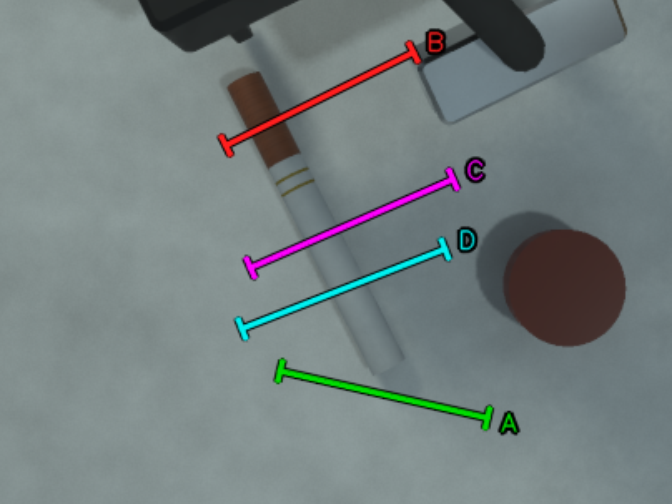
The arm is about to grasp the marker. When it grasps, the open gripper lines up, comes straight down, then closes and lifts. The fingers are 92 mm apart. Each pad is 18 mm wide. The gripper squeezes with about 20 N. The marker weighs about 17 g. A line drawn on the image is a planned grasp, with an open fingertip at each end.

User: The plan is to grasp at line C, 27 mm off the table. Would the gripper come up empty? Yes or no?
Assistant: Yes
